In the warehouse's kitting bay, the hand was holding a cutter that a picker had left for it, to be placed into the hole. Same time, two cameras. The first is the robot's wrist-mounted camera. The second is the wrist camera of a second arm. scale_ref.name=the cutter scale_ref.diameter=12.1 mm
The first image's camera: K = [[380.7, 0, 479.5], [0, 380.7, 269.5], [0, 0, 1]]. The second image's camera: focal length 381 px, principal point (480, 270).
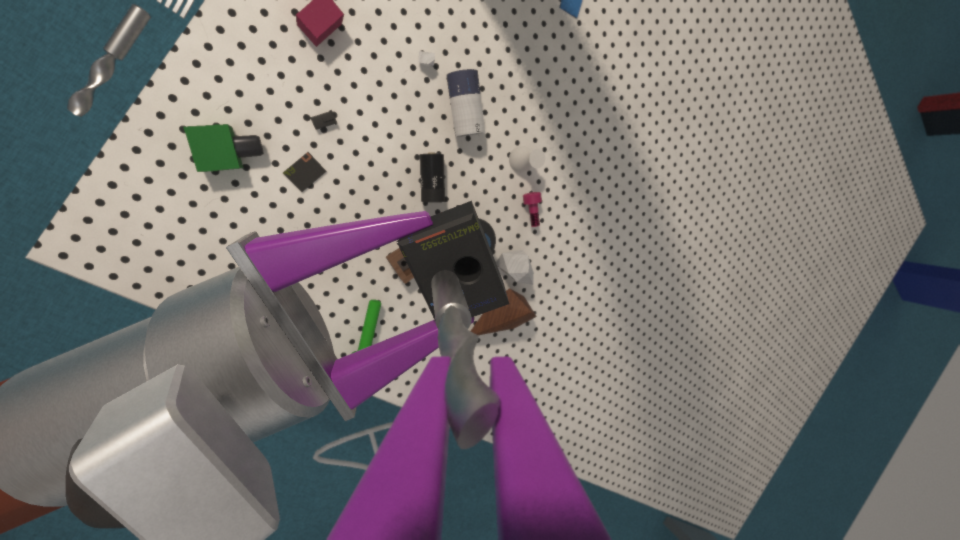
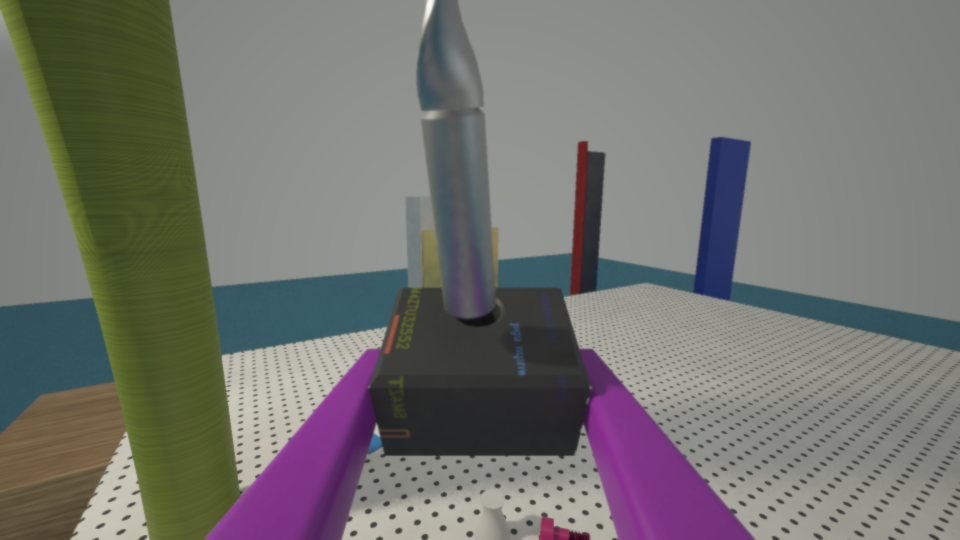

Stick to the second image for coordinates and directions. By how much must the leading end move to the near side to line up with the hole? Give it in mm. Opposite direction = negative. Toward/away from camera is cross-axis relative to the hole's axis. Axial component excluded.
-10.2
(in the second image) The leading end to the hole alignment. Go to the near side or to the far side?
Far side
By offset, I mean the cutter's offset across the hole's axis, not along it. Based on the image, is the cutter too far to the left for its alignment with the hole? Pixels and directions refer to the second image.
Yes
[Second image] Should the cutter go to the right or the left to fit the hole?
It should go to the right.
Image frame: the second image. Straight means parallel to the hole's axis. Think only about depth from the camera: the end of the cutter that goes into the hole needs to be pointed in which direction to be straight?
Away from the camera
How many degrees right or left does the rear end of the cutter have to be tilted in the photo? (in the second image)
4° right.
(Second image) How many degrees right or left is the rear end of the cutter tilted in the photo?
4° left.
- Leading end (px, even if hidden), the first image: (445, 282)
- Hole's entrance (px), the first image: (467, 270)
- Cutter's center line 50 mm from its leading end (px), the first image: (456, 330)
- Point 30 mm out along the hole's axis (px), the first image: (469, 299)
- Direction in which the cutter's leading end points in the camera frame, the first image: [-0.16, -0.27, 0.95]
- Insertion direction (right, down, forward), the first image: [-0.05, -0.38, 0.92]
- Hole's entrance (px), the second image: (478, 309)
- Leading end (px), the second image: (470, 308)
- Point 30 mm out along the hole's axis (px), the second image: (477, 205)
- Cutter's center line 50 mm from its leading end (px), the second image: (448, 67)
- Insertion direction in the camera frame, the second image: [0.00, 0.84, 0.54]
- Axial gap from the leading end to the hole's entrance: 8.5 mm
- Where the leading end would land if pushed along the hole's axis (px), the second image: (471, 335)
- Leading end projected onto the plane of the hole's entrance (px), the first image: (445, 275)
